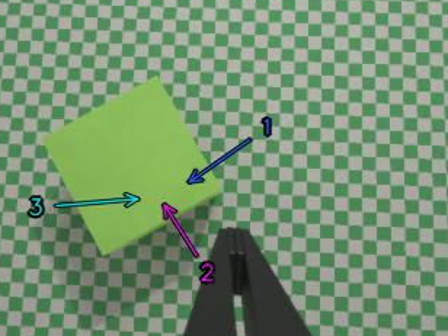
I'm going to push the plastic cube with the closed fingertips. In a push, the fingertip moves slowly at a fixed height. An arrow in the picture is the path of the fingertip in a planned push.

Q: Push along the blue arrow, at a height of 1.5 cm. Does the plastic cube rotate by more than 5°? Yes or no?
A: Yes
